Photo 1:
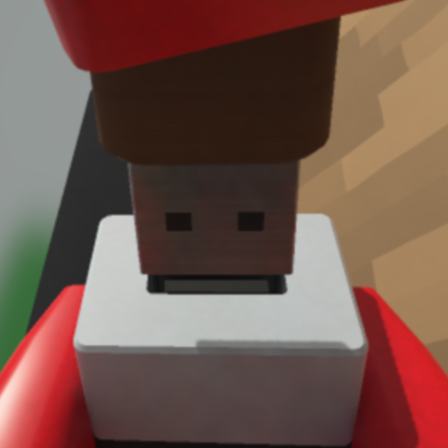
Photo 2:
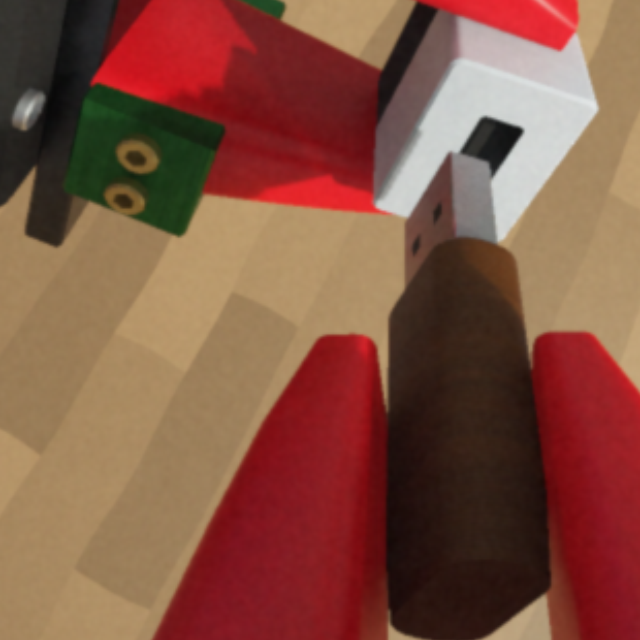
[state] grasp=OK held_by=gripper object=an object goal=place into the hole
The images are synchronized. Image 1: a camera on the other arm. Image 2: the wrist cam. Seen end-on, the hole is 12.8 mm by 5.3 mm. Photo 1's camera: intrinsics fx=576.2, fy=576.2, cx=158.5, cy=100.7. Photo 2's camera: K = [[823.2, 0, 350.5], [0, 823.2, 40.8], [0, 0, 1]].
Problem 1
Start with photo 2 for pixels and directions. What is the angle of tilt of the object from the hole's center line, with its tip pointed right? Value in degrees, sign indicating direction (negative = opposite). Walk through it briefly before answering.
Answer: Tip at (445, 193)
30 mm back along its center line: (460, 488)
If it were straight, that would be at (460, 487)
The difference has a component of 0.5 px right
At about 13.34 px/mm, that's 0.5 / 13.34 = 0.0 mm
Its rear end leans asin(0.0 / 30) = 0° that way
=> 0
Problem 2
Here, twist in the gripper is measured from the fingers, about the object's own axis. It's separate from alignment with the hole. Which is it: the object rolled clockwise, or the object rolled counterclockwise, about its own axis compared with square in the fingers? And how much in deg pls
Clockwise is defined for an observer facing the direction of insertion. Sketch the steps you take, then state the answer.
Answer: Across its tip, its midline runs from (425, 187) to (465, 198)
Square in the fingers, that would run from (423, 193) to (467, 192)
So it's rolled about 26° clockwise
=> clockwise, 26°
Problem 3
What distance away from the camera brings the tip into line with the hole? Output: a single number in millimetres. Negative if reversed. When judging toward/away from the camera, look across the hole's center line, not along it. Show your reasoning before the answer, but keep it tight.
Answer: Photo 2: tip at (445, 193), hole at (479, 160)
Photo 1: tip at (215, 256), hole at (215, 272)
Let g be the gap along the axis, d the offset away from photo 2's camera, and s the offset to the right in photo 2
s ≈ -3.9 mm
In photo 2 it looks 3.0 mm out along the axis: 0.7 g + 0.71 d + 0.02 s = 3.0
In photo 1 it looks 0.0 mm across the axis (right is positive): 0.89 d - 0.46 s = 0.0
Solving: g = 6.4 mm, d = -2.0 mm
=> 2.0
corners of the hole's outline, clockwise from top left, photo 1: (150, 252), (281, 251), (288, 295), (145, 294)
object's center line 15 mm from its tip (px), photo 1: (211, 96)
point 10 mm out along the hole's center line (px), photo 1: (213, 188)
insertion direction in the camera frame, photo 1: [0.07, 0.87, 0.50]
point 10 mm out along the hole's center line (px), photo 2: (485, 230)
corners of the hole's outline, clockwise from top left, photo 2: (482, 114), (526, 128), (476, 203), (434, 191)
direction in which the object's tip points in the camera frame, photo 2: [0.05, -0.59, 0.80]
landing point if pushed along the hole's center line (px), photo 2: (443, 149)
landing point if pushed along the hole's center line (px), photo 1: (216, 310)
